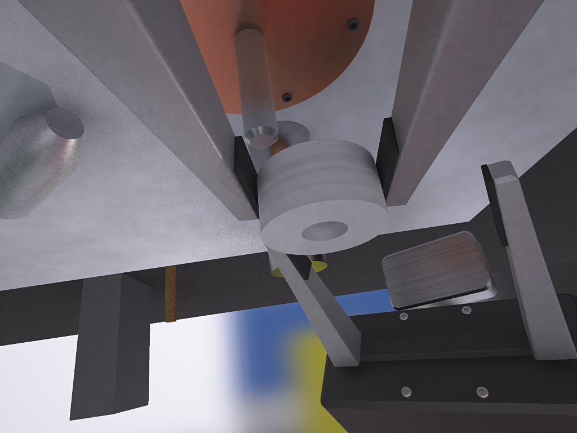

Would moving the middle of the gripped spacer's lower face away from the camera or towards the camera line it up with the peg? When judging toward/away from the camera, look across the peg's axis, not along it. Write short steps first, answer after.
Leading end at (315, 176), peg at (262, 141)
Gap along the axis ≈ 20.1 mm
Pushed straight on, it lands at (304, 122)
Its miss has a component of 12.1 px towards the camera
Scale that way ≈ 1.9 px/mm
Offset = 12.1 / 1.9 = 6.4 mm
Final answer: away

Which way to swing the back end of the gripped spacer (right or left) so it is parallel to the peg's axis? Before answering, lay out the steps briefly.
Leading end at (315, 176)
10 mm back along its center line: (320, 206)
If it were straight, that would be at (321, 207)
The difference has a component of 0.9 px left
At about 3.57 px/mm, that's 0.9 / 3.57 = 0.3 mm
Its back end leans asin(0.3 / 10) = 2° that way, so its leading end points right
Final answer: right

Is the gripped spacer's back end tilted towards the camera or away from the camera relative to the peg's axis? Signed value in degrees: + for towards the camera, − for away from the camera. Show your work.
If it were straight, the gripped spacer would be seen about 61° from end-on
It's seen about 58° from end-on
Its back end leans 61 - 58 = 3° towards the camera, so its leading end points away from the camera
Final answer: 3
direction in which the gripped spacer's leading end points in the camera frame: [-0.10, -0.89, 0.45]
